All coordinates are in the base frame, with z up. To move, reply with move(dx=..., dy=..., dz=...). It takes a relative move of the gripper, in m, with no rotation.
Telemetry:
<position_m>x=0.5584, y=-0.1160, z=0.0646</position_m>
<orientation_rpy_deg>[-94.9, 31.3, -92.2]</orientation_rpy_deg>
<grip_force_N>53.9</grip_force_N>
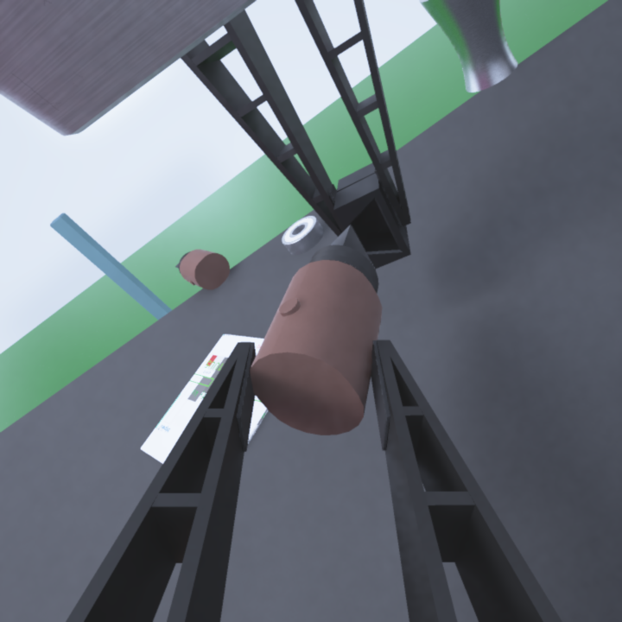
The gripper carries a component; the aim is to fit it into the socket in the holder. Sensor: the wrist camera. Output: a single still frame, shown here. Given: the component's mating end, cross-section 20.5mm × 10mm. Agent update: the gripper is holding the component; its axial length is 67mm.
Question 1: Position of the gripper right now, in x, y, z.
x=0.5584, y=-0.1160, z=0.0646
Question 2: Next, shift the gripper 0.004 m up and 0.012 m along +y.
move(dx=0.0000, dy=0.0120, dz=0.0040)
